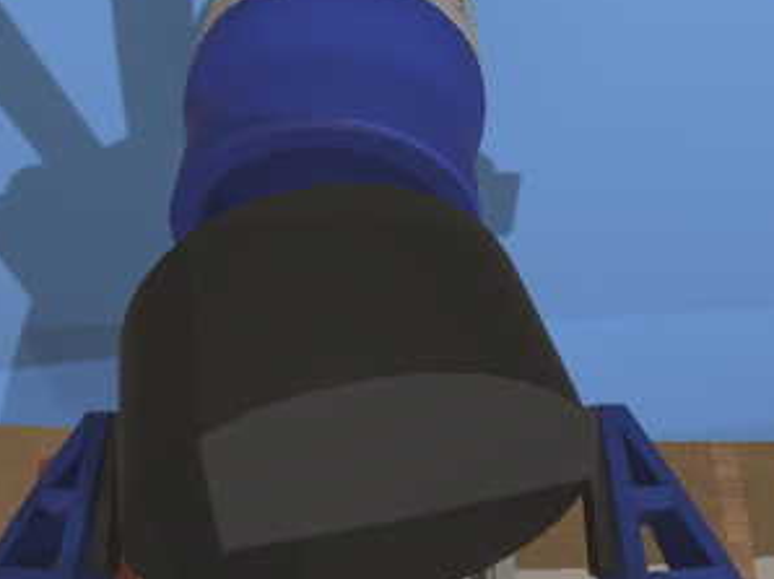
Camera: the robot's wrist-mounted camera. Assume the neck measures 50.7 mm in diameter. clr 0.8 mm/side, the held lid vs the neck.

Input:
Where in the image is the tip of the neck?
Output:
(324,241)
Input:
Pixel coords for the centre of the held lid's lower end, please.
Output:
(325,351)
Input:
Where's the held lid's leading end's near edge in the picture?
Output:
(327,182)
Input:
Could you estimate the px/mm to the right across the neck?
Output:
6.2
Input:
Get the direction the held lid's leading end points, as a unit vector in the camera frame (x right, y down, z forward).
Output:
[-0.23, -0.78, 0.58]
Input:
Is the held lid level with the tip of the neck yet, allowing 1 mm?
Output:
No
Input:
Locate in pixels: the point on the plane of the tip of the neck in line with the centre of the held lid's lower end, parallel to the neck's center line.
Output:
(333,220)
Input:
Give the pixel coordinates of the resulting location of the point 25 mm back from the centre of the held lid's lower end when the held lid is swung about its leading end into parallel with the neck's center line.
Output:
(318,530)
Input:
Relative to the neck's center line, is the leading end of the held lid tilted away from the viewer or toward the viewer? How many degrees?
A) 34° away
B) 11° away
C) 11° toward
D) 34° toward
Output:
B
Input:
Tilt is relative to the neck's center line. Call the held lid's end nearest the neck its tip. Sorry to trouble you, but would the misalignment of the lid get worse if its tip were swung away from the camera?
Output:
Yes
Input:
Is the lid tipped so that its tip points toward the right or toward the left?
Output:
Its tip points toward the left.
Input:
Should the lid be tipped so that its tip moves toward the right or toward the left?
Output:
Its tip should move toward the right.
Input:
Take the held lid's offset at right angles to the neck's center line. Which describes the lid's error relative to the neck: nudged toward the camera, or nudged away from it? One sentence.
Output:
It's nudged toward the camera.
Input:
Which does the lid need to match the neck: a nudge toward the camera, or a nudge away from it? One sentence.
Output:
It needs a nudge away from the camera.
